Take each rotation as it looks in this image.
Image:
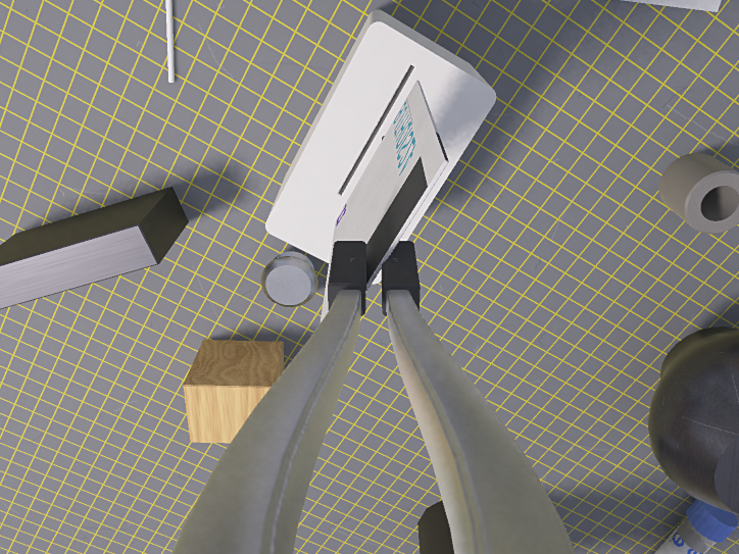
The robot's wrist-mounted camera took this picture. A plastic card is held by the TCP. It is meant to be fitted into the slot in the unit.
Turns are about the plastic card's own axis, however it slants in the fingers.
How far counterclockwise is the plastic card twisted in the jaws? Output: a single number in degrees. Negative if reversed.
-29

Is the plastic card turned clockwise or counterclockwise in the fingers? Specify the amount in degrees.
Clockwise, 29°
